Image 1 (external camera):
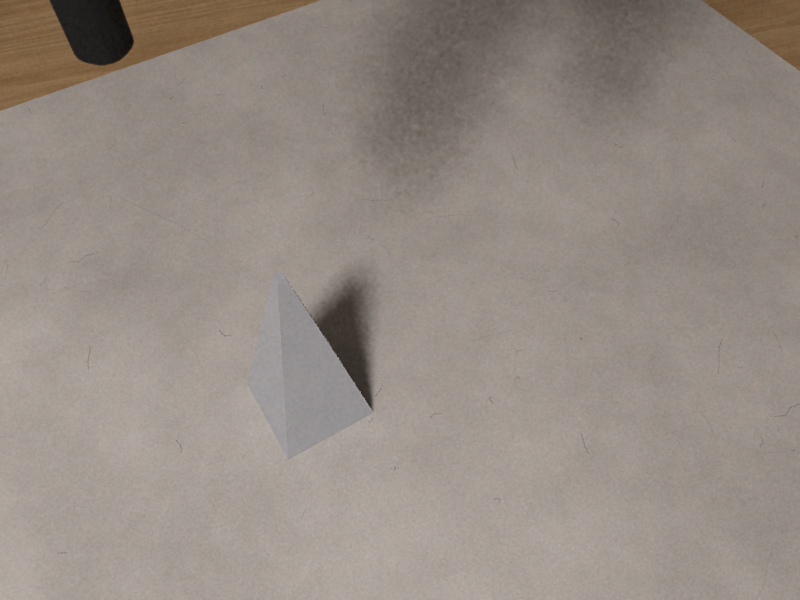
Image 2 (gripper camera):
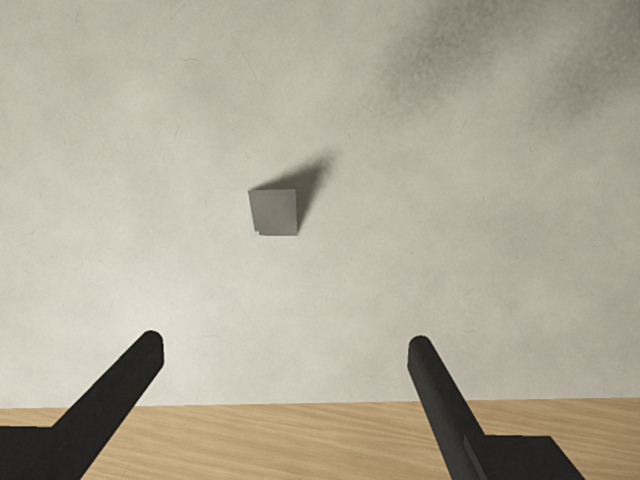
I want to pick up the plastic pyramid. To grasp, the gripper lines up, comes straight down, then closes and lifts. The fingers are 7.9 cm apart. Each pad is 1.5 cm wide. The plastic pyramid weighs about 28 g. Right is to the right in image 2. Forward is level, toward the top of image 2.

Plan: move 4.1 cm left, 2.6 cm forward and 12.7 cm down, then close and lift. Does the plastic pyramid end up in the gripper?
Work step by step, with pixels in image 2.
Open fingertips: (168, 215) and (299, 218)
Their height above the table: 4.4 cm
Way in: clear.
The fingers overlap it by 3.2 cm from their tips.
Width at the pads: 1.5 cm
Once gripped, the pads press on it about 10° from head-on.
Weight: about 28 g
Center of mass: (269, 217), 0.2 cm horizontally from the middle of where it's gripped
The pads can hold that.
Answer: Yes

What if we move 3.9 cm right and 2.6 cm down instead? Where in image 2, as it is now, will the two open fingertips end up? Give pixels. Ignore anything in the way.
(289, 318) and (493, 322)

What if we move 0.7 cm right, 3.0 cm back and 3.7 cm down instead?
(217, 375) and (403, 379)
